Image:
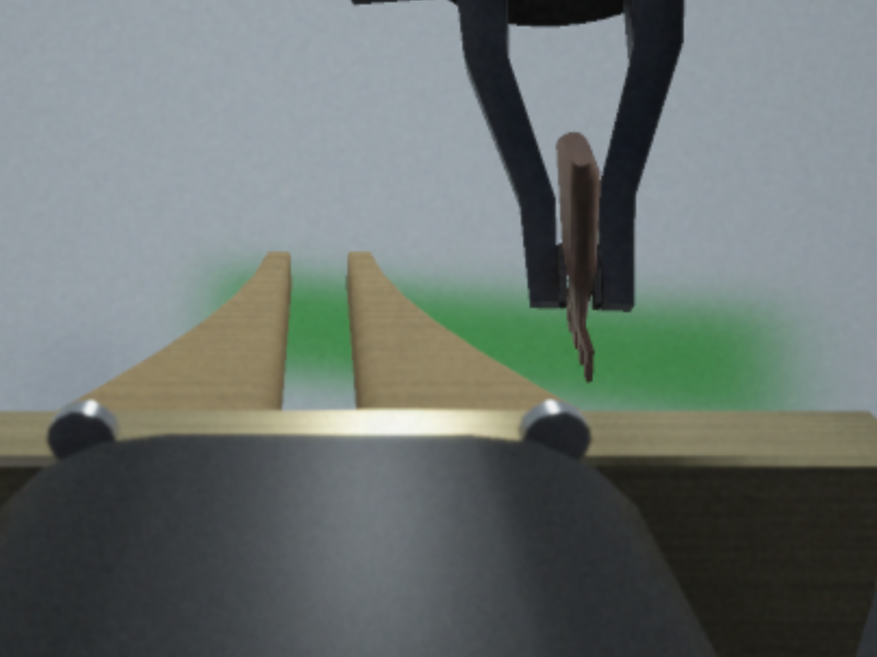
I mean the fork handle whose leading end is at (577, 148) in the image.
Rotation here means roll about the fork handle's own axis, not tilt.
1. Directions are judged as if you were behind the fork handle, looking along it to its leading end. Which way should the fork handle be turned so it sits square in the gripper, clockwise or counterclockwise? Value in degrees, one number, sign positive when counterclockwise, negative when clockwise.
15.0
